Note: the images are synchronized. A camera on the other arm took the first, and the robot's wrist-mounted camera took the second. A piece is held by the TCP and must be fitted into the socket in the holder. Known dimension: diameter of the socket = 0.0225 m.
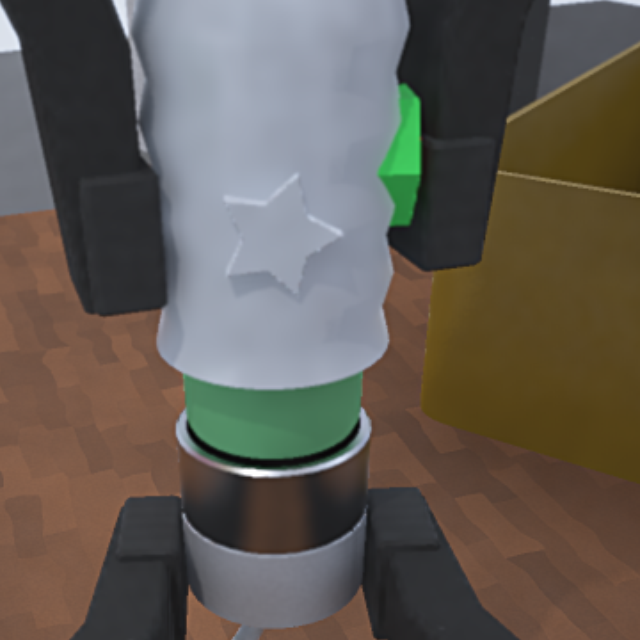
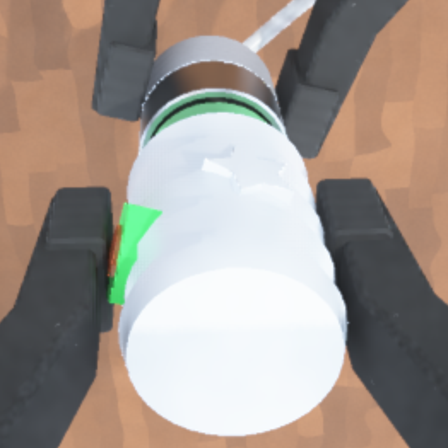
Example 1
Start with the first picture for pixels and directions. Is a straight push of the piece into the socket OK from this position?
Yes. It's lined up and straight, so slide it straight in.
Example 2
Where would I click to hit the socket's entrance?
(273, 420)
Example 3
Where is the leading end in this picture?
(273, 415)
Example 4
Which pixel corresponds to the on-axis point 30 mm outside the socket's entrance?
(270, 183)
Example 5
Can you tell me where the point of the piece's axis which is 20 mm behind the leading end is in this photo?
(271, 263)
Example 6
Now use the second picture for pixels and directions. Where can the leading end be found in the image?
(214, 160)
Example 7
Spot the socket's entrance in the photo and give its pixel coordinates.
(213, 158)
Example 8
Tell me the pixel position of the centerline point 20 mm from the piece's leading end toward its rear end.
(221, 225)
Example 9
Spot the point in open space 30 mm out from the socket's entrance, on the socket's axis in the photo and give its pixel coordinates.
(224, 261)
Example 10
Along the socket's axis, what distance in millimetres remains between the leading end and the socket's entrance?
0.8 mm
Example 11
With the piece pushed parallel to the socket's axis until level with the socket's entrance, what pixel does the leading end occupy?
(213, 158)
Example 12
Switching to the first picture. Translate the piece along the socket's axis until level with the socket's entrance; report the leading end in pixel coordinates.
(273, 420)
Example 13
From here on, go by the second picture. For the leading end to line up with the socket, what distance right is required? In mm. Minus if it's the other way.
0.0
